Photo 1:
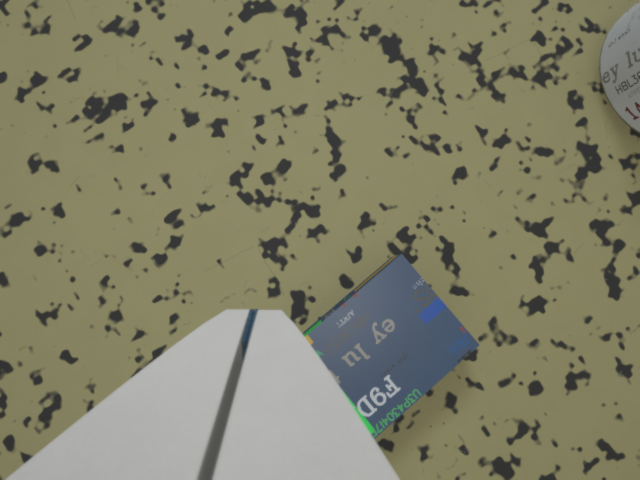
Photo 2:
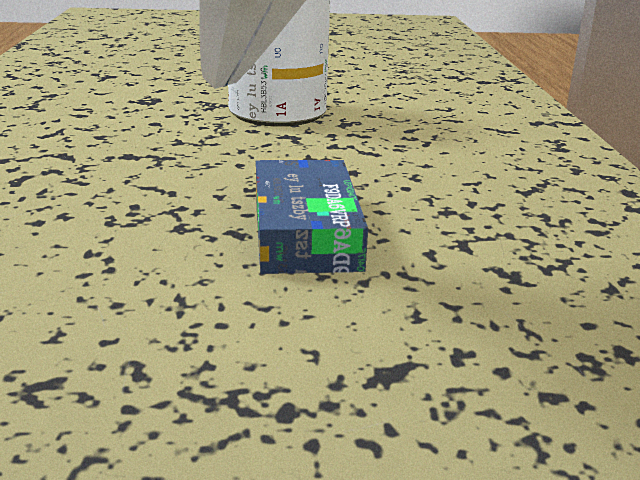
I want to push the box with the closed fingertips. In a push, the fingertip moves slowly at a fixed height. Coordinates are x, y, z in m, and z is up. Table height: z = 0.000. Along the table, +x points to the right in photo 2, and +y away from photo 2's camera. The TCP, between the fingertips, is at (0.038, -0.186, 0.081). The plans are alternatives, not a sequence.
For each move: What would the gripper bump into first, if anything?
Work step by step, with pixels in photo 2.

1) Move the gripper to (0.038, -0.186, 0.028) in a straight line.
Path of the gripper's tip: (219, 81) to (222, 189)
Height above the table: 0.081 m to 0.028 m
Nothing is in the way.
Answer: Nothing

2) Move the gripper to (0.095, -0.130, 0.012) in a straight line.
Path of the gripper's tip: (219, 81) to (336, 181)
Height above the table: 0.081 m to 0.012 m
After 0.086 m, a finger hits the box at (323, 170).
Answer: The box

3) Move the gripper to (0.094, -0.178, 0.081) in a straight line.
Path of the gripper's tip: (219, 81) to (343, 80)
Height above the table: 0.081 m to 0.081 m
Nothing is in the way.
Answer: Nothing

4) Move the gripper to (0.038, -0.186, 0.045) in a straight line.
Path of the gripper's tip: (219, 81) to (221, 156)
Height above the table: 0.081 m to 0.045 m
Nothing is in the way.
Answer: Nothing
